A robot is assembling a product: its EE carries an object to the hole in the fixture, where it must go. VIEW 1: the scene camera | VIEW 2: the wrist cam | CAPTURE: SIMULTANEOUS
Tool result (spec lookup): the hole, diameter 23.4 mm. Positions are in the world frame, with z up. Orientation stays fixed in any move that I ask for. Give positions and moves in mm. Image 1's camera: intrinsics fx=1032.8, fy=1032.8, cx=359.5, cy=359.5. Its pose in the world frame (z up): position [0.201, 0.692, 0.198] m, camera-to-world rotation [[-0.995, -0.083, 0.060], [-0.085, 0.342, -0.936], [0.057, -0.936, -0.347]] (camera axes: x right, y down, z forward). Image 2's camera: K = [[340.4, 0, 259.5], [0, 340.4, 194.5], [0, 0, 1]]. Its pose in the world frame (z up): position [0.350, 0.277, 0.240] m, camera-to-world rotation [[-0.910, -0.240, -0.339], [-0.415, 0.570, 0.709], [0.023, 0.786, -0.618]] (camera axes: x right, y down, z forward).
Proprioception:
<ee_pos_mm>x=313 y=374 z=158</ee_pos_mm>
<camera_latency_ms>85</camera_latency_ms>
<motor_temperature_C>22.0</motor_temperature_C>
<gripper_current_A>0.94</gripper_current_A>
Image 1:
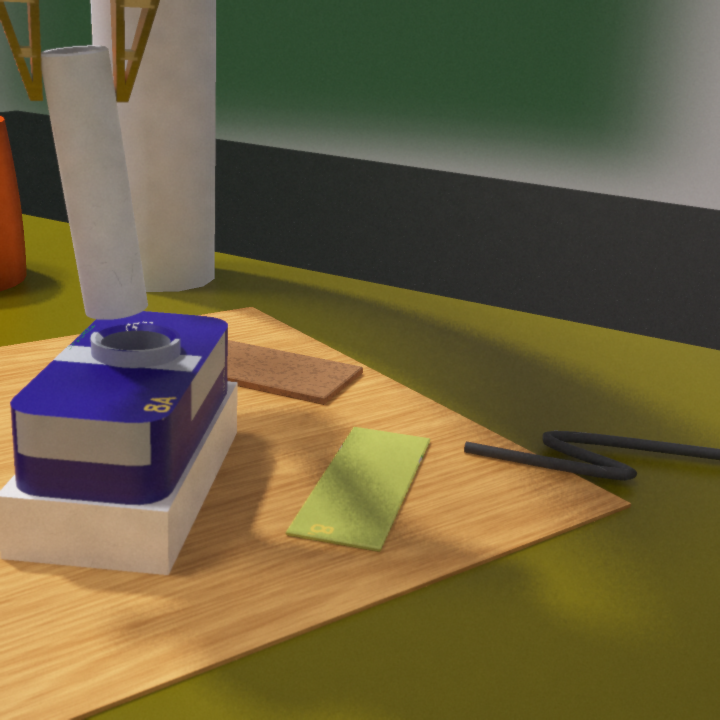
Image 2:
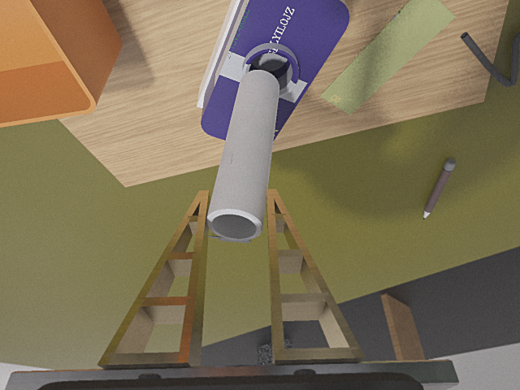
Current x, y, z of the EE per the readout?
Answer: x=313 y=374 z=158
